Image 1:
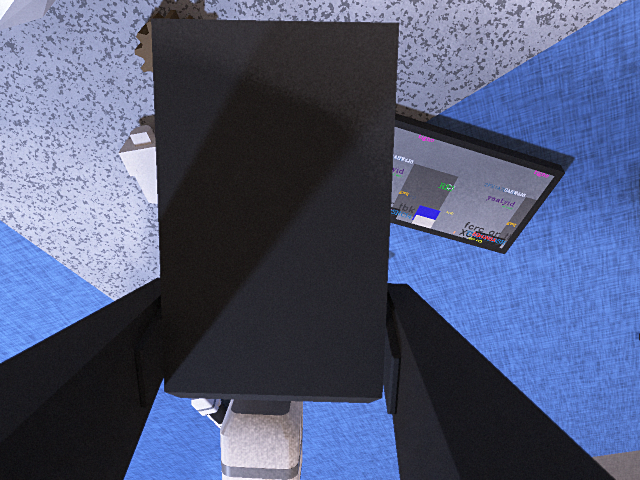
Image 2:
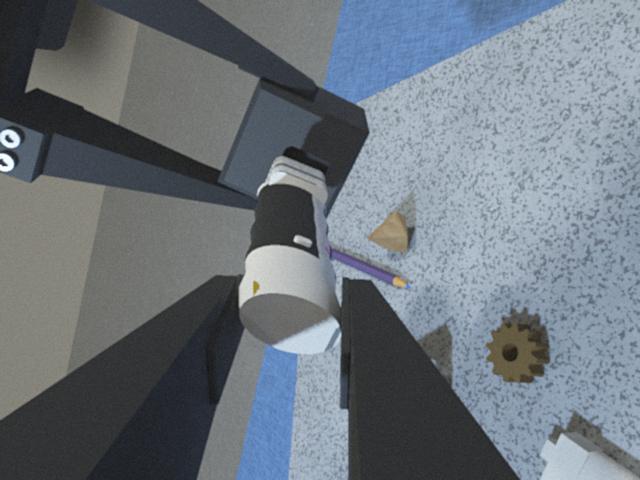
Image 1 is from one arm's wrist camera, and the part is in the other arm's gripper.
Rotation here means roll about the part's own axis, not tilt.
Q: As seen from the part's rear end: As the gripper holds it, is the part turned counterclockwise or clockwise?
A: clockwise

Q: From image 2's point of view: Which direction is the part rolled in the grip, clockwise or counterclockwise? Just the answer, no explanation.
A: clockwise

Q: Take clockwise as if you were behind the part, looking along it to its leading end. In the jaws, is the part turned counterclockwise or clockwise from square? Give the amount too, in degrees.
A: 23° clockwise

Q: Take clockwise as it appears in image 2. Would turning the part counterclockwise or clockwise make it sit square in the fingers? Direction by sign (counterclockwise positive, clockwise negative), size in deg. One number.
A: 23
